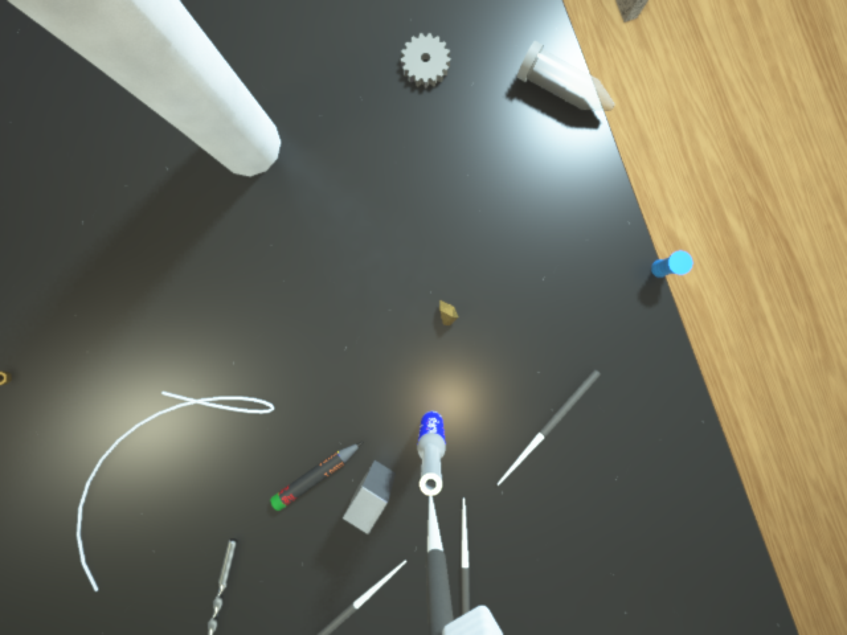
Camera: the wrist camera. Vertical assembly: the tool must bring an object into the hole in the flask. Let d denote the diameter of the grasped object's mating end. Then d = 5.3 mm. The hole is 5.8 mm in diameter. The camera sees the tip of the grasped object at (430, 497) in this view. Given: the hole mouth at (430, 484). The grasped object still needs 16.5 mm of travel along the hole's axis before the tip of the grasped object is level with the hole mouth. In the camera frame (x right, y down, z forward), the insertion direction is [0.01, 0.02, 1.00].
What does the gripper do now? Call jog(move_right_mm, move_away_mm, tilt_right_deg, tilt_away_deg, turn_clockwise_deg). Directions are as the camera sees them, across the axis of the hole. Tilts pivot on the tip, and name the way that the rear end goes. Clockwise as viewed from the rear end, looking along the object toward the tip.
jog(0.0, 0.0, -2, 0, 0)
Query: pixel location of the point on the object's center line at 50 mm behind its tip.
(435, 552)
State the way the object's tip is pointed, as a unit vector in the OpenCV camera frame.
[-0.02, 0.03, 1.00]
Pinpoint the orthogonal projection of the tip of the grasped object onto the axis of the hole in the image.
(430, 497)
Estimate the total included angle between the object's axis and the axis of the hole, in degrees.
2°
